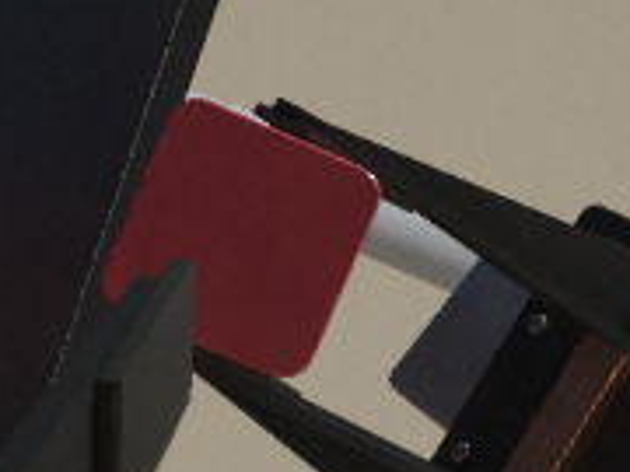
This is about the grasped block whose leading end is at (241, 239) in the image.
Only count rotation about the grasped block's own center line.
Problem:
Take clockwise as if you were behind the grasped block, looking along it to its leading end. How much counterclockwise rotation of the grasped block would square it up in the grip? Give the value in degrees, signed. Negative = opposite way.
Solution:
+8
